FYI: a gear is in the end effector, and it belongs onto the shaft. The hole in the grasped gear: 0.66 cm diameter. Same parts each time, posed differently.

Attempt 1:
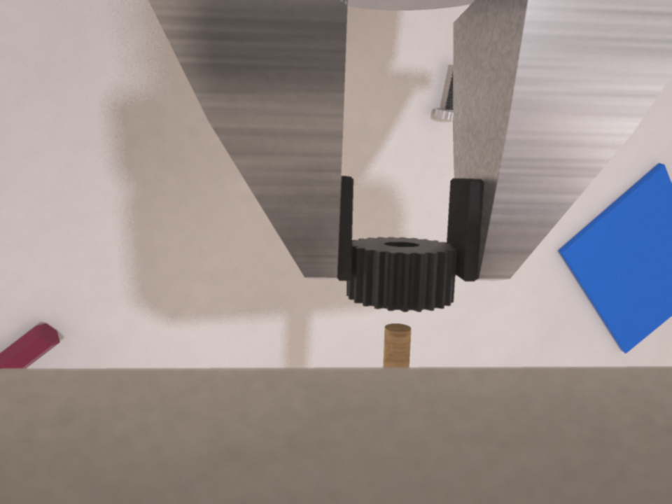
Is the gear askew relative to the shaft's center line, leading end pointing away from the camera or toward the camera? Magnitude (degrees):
0°

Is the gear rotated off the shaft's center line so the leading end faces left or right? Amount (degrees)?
0°

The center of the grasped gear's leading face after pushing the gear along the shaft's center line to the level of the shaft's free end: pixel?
[397, 327]

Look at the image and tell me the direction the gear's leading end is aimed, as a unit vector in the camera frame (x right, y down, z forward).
[-0.02, 0.99, 0.16]

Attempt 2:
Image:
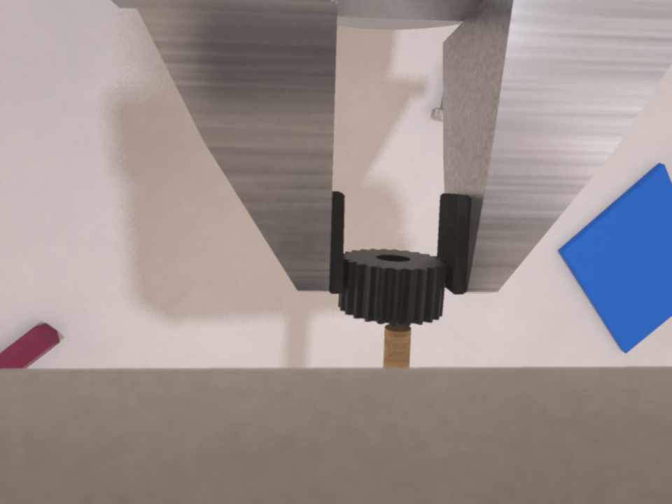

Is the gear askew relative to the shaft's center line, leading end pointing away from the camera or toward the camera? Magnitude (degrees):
0°

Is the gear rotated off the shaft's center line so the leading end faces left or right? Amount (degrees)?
1° left

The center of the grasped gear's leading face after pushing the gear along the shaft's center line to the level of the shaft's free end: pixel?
[389, 324]

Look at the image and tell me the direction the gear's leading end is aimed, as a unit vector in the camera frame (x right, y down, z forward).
[-0.04, 0.98, 0.17]
